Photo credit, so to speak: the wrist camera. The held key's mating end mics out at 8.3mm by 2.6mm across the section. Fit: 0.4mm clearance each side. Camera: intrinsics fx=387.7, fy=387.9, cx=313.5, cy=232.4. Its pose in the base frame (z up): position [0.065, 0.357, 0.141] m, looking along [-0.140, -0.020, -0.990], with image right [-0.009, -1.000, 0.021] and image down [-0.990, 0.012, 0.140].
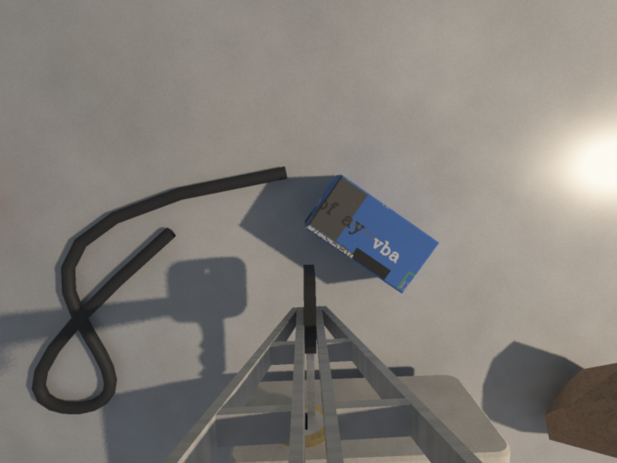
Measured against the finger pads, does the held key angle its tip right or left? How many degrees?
left, 1.6 degrees
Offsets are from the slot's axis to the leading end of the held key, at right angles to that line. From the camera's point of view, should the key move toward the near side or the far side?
Toward the near side.
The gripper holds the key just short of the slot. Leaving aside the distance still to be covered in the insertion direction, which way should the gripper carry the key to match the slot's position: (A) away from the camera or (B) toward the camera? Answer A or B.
B
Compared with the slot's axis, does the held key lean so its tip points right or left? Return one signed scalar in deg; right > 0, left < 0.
-0.9
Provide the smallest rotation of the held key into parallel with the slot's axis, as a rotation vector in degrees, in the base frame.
[0, 0, 1]
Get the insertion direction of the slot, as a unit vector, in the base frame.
[-1.00, -0.02, 0.00]
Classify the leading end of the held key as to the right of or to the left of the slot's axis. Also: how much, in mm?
right, 2.9 mm
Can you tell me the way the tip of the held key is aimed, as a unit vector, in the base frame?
[-1.00, 0.00, 0.01]
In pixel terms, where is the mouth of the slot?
(302, 421)
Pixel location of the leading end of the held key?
(311, 413)
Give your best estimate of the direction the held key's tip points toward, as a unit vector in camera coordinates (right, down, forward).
[0.01, 0.99, 0.13]
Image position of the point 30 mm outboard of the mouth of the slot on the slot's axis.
(299, 334)
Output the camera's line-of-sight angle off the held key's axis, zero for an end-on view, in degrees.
57.5 degrees
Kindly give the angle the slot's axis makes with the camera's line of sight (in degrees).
56.1 degrees
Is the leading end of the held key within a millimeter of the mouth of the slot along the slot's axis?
yes
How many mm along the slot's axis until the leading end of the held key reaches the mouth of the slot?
0.2 mm
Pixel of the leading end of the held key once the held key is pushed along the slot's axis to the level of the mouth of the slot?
(311, 413)
